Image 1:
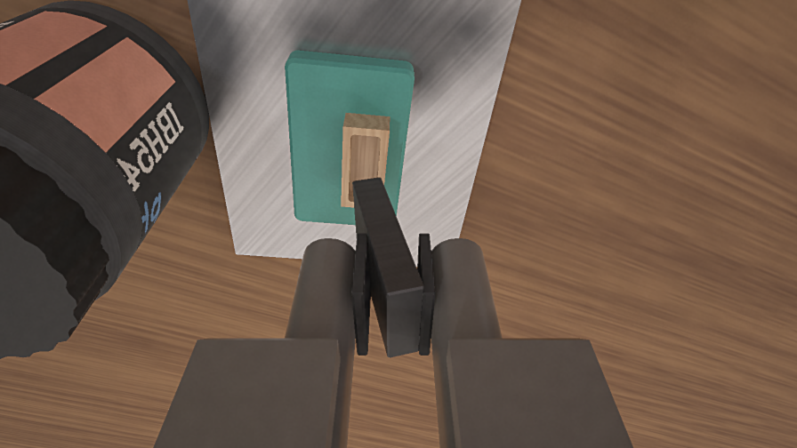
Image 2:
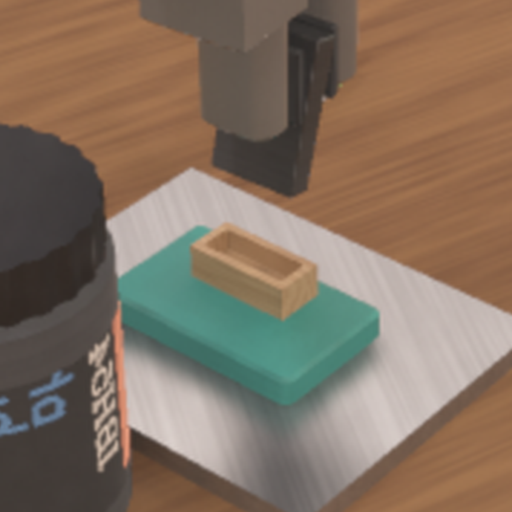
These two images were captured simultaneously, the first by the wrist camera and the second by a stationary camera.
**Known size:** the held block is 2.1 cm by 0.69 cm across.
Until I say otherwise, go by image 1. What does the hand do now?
Tilt the held block's back end 14.3 degrees left, pivoting on its tip. Turn it 5.6 degrees clockwise, as seen from its back end. Move the held block 2.1 mm left. Then guide it straight in.
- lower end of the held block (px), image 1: [368, 212]
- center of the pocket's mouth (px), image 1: [363, 171]
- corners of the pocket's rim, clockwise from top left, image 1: [350, 134], [381, 137], [375, 203], [348, 201]
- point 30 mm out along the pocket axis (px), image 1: [356, 242]
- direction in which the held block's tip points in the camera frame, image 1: [-0.24, -0.66, 0.71]
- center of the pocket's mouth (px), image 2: [253, 254]
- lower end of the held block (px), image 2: [258, 178]
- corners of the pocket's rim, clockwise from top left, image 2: [203, 244], [227, 228], [304, 265], [280, 281]
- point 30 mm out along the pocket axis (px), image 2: [251, 136]
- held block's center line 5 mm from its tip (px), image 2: [262, 157]
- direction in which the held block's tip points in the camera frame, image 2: [-0.17, 0.85, 0.50]
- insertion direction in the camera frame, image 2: [-0.01, 0.75, 0.66]
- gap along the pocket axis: 18.5 mm
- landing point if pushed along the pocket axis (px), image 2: [259, 250]
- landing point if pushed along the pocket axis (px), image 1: [371, 171]

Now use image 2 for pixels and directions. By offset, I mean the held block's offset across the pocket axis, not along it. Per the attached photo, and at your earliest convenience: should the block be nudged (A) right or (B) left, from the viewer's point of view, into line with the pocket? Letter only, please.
B

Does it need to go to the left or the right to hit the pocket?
left
